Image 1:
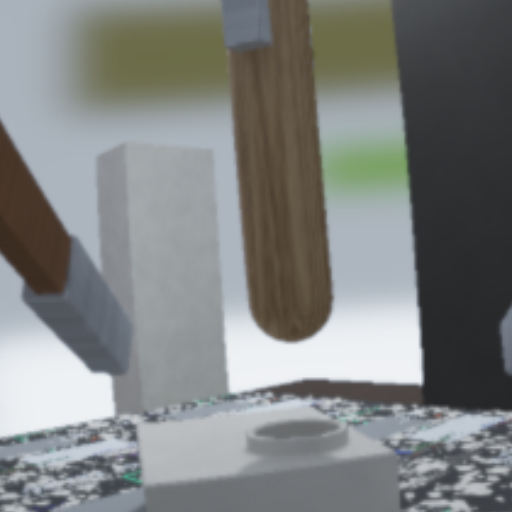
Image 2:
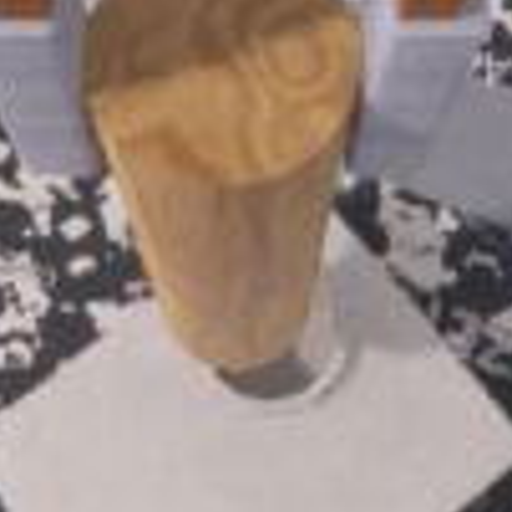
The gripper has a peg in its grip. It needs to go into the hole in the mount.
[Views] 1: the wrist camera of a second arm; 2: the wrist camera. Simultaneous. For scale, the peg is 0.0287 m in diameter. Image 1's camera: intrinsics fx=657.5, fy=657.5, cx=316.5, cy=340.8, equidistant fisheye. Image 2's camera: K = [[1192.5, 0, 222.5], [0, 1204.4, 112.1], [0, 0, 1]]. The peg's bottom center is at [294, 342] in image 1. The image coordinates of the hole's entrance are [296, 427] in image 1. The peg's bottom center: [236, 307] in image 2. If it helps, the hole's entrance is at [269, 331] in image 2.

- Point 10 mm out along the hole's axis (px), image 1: [294, 398]
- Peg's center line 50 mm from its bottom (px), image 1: [281, 194]
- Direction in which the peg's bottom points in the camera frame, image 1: [0.09, 0.99, 0.14]
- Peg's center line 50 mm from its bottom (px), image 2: [232, 239]
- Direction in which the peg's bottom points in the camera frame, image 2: [0.02, 0.36, 0.93]
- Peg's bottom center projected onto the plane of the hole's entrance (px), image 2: [246, 334]
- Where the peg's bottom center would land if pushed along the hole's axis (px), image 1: [300, 424]
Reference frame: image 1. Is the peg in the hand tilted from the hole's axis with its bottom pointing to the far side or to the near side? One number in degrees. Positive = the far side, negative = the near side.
3.4
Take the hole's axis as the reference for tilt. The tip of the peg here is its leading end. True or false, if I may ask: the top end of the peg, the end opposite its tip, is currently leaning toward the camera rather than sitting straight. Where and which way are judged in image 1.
True
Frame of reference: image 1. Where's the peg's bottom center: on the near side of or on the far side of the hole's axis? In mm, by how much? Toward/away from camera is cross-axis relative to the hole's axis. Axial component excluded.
Far side, 5.0 mm
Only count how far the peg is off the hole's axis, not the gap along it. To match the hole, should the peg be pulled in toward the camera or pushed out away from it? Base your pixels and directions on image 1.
Pulled in
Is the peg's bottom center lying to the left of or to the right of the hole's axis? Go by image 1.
Right
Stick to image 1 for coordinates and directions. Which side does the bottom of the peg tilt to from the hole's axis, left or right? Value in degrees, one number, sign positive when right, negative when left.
1.1
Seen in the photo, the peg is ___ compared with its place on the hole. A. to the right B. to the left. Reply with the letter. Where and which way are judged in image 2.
B
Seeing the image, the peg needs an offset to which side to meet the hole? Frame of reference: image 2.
The right
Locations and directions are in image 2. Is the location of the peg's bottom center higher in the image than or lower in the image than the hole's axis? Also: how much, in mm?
Lower, 0.6 mm
